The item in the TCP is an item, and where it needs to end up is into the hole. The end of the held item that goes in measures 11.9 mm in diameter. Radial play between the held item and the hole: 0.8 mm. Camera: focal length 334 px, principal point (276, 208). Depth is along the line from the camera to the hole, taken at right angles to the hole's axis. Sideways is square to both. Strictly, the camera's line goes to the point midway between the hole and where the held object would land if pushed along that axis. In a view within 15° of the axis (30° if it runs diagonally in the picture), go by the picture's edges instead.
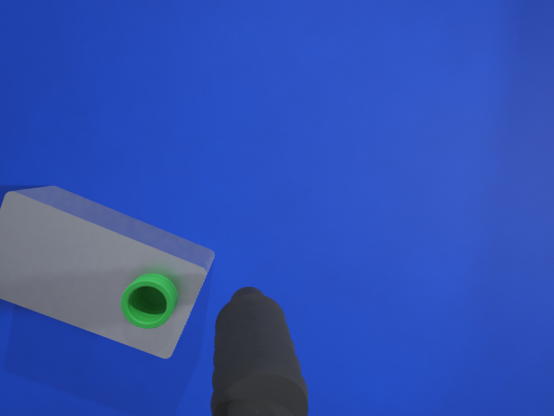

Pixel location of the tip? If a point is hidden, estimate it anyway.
(247, 302)

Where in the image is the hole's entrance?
(146, 305)

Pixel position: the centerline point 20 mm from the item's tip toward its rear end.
(252, 338)

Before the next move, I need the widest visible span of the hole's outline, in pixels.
39 px

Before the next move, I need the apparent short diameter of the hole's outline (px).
36 px

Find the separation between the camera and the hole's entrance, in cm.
13.1 cm

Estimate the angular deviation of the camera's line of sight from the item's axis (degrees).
29 degrees

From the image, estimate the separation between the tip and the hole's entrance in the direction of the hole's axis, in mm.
7.6 mm

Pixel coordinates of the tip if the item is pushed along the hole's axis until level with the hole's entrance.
(248, 293)

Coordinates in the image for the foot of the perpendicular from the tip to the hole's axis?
(138, 315)

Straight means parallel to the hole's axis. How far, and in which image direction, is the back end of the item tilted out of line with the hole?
7° to the right

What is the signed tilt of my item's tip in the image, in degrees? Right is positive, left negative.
-7°

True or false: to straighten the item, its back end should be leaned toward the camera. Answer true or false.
true

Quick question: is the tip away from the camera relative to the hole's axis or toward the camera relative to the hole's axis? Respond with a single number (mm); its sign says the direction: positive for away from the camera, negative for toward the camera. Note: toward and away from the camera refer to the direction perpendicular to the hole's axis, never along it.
-18.4

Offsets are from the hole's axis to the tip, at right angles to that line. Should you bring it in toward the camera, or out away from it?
Out away from it

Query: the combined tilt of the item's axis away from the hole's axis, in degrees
7 degrees
